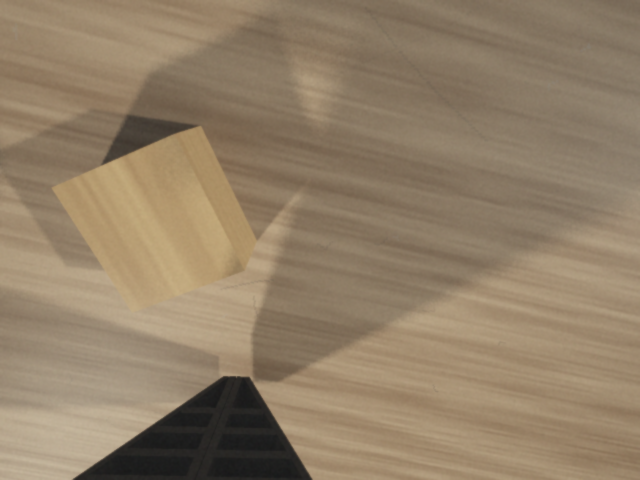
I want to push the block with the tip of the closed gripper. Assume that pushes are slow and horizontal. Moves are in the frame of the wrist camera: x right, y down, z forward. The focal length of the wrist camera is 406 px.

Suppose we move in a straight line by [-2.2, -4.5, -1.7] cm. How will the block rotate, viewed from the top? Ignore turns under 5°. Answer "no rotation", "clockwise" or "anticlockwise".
clockwise
